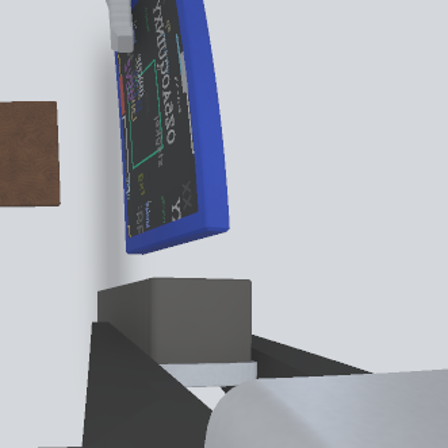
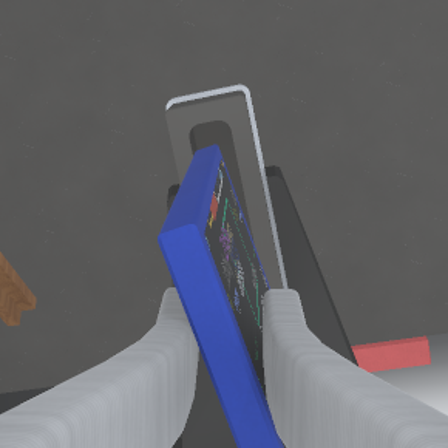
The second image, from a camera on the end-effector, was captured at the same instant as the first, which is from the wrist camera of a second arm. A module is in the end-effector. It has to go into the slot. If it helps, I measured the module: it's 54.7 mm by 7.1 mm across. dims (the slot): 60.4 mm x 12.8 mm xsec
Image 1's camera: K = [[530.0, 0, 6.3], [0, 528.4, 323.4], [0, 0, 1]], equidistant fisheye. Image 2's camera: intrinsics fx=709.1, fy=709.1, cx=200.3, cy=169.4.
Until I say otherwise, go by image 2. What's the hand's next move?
Roll the module 8° clockwise, as seen from its back end. Shift the module 3 mm left. Then push it straight in.
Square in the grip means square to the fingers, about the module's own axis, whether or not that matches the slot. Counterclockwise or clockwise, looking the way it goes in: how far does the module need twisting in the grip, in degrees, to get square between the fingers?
clockwise, 20 degrees
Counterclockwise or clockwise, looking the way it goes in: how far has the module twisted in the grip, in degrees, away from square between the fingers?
counterclockwise, 20 degrees
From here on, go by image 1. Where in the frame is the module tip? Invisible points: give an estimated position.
(170, 244)
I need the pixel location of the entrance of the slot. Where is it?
(159, 286)
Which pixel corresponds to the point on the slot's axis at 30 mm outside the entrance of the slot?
(156, 184)
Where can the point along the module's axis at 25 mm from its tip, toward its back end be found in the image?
(165, 160)
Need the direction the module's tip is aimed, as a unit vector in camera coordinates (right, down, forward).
[0.01, 1.00, 0.02]
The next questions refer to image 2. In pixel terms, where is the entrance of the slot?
(227, 218)
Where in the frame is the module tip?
(237, 234)
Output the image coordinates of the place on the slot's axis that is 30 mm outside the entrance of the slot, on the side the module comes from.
(225, 247)
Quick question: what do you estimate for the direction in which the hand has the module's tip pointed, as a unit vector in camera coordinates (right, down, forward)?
[0.07, -0.19, 0.98]
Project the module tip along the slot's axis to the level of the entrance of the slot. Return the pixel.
(238, 224)
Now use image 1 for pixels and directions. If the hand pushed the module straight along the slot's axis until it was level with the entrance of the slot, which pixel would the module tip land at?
(171, 286)
